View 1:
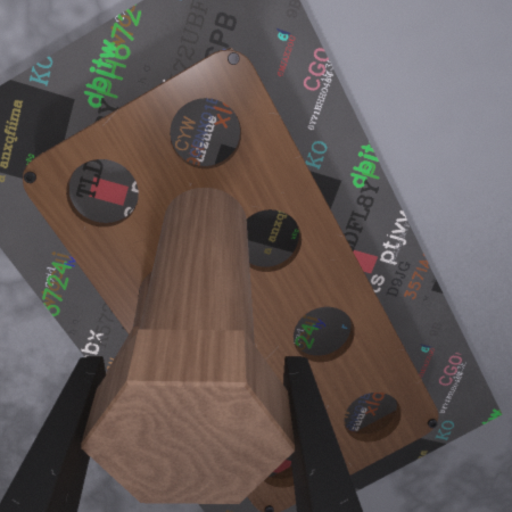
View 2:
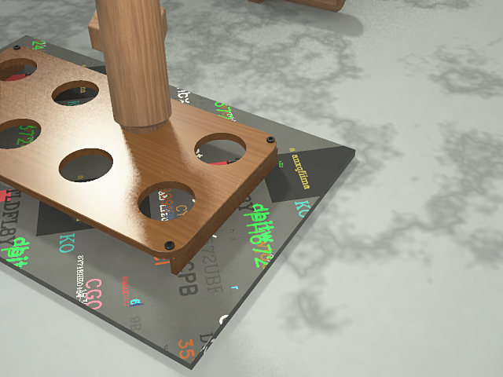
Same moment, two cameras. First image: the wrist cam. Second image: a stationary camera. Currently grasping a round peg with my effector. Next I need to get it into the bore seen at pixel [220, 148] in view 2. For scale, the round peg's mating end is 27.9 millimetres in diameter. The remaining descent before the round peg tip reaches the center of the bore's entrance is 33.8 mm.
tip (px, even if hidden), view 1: (205, 220)
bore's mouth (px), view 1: (102, 193)
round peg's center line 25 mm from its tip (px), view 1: (202, 266)
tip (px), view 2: (143, 118)
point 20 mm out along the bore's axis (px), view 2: (218, 118)
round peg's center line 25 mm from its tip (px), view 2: (136, 69)
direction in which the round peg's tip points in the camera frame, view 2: [0.03, 0.88, 0.48]
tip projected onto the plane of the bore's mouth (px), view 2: (151, 171)
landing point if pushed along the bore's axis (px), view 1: (202, 192)

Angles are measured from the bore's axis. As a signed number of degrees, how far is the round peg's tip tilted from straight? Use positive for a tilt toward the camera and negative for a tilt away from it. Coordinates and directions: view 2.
+13°

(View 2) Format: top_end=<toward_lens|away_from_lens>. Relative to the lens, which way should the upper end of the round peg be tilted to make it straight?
top_end=toward_lens

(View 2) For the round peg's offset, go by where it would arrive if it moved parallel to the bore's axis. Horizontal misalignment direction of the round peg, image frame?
left

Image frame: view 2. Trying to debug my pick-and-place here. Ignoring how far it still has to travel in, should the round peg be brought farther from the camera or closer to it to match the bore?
Farther

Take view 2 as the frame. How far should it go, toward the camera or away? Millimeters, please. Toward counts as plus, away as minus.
-14 mm

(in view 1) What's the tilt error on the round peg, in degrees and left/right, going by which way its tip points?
2° right

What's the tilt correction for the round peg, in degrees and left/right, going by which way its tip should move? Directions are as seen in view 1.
2° left
